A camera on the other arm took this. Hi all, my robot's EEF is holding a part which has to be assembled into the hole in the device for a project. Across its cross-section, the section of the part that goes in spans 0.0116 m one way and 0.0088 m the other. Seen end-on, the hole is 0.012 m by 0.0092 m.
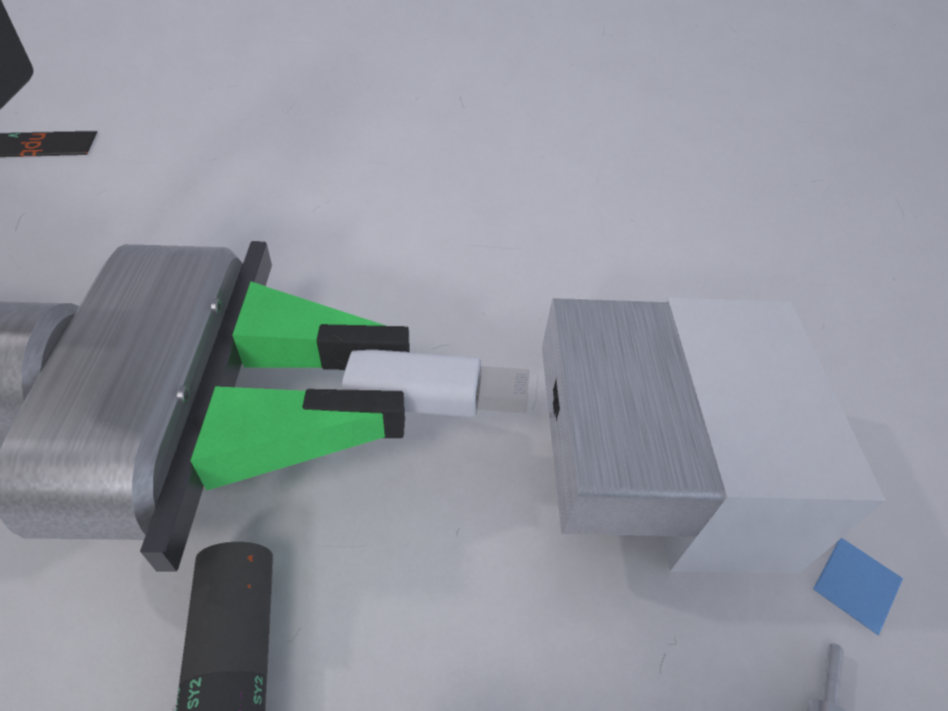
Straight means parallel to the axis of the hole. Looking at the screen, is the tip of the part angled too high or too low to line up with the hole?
Too low
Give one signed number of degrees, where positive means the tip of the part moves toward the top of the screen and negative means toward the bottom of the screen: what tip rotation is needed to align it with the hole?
3
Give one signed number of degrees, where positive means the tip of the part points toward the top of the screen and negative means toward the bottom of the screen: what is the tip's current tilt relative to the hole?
-3
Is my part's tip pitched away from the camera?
No.
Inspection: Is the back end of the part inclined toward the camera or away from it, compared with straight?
The back end is inclined 8° away from the camera.
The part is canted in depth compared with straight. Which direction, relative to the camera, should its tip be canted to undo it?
Away from the camera
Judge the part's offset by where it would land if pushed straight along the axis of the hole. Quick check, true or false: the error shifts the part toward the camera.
True
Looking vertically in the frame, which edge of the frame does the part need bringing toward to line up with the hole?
The bottom edge
